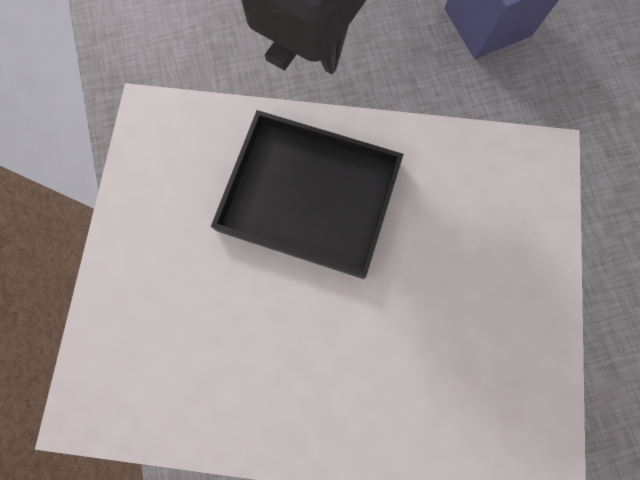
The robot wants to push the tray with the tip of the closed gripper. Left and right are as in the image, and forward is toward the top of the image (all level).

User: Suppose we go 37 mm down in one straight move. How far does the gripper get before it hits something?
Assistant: All the way
